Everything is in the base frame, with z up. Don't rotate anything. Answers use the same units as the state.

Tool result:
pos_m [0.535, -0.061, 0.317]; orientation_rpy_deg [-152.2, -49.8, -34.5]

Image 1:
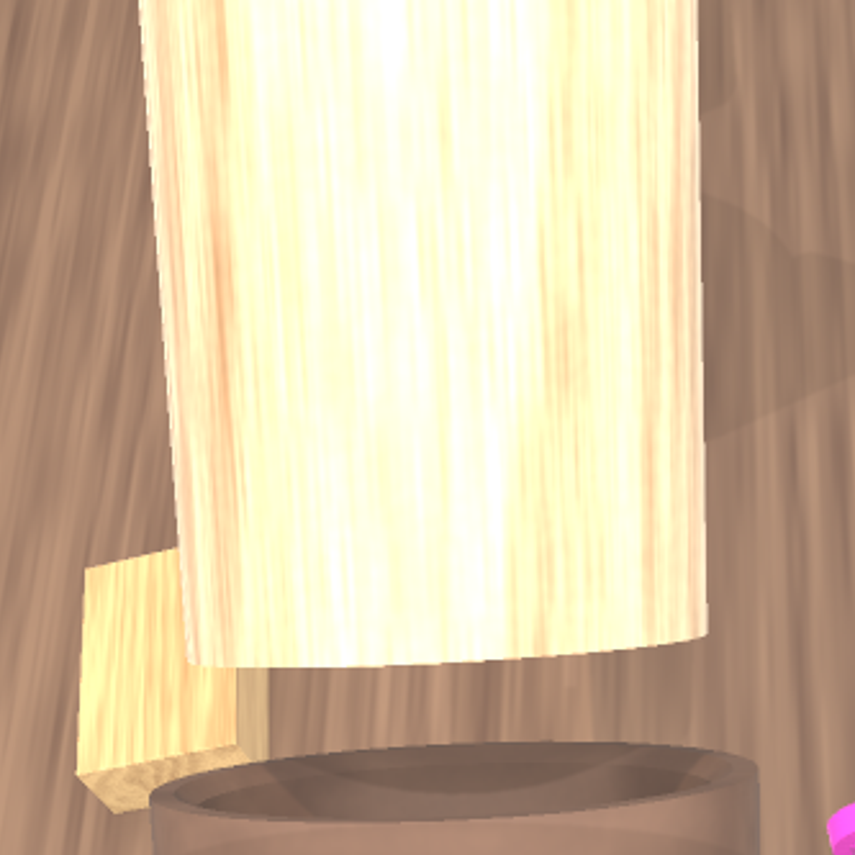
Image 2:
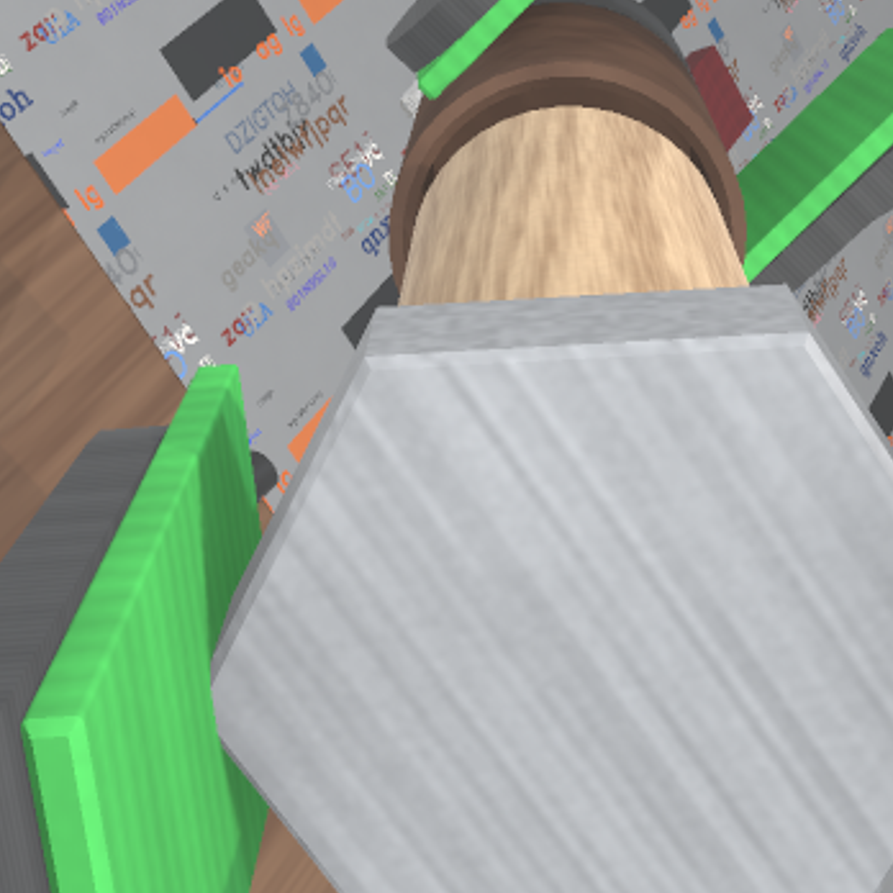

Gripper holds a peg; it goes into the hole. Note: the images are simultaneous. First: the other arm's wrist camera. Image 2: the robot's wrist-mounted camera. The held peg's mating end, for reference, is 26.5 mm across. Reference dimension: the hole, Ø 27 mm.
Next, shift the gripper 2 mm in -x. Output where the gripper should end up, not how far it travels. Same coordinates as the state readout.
[0.533, -0.061, 0.317]
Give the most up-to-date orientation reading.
[-152.2, -49.8, -34.5]
